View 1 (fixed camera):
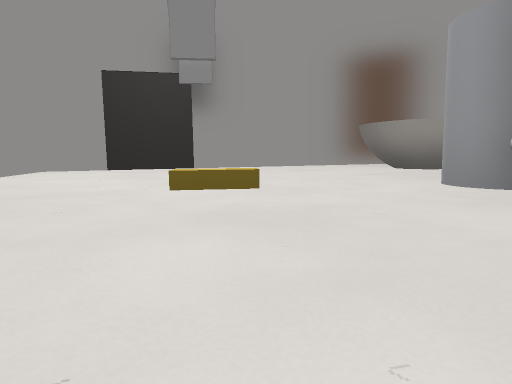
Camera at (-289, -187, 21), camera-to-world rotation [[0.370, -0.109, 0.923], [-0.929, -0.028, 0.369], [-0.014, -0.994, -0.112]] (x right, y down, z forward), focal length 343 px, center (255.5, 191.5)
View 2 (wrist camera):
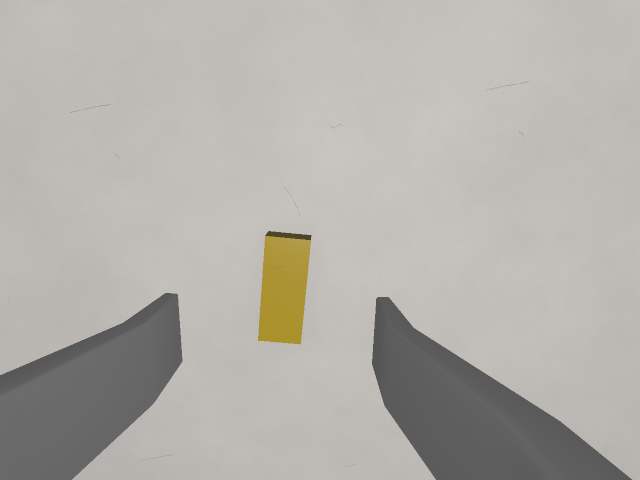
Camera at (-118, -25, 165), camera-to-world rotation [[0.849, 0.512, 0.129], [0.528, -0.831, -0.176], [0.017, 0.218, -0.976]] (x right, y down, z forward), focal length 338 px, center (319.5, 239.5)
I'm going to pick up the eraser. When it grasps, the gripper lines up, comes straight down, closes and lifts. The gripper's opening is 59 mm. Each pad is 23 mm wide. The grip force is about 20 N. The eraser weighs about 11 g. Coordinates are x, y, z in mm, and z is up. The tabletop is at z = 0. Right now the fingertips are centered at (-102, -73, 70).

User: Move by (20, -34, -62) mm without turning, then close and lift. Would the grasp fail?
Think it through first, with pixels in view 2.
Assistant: Open fingertips: (233, 342) and (349, 344)
Their height above the table: 8 mm
Way in: clear.
The fingers overlap it by 3 mm from their tips.
Width at the pads: 21 mm
Once gripped, the pads press on it head-on.
Weight: about 11 g
Center of mass: (284, 287), 23 mm horizontally from the middle of where it's gripped
The pads can hold that.
Answer: No.

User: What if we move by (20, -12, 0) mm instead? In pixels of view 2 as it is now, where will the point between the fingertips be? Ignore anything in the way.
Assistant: (313, 390)
